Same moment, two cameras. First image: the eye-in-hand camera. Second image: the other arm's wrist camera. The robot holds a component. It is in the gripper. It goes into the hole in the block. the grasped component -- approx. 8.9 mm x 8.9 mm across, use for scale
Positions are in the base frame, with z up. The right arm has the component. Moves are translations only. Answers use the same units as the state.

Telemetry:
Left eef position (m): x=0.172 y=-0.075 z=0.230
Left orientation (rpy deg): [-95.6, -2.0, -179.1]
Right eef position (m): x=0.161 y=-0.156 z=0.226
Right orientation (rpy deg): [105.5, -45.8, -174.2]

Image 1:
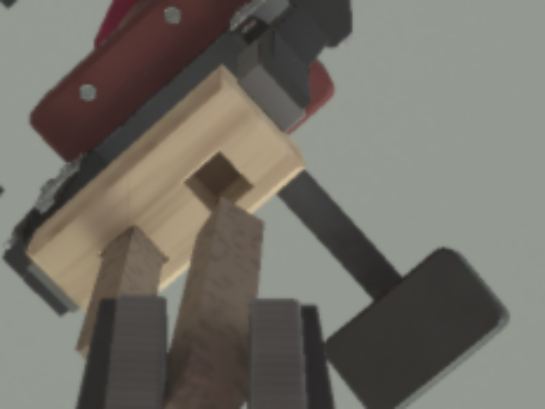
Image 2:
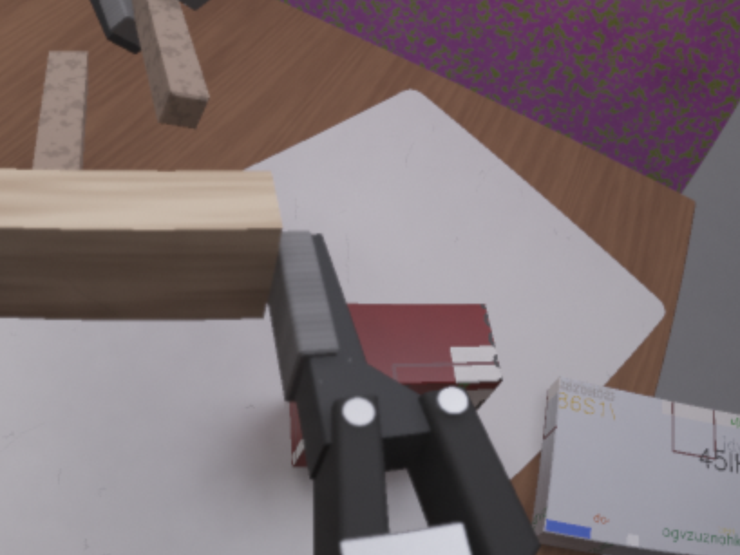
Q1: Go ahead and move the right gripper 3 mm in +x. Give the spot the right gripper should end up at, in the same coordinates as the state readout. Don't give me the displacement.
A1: x=0.164 y=-0.156 z=0.226
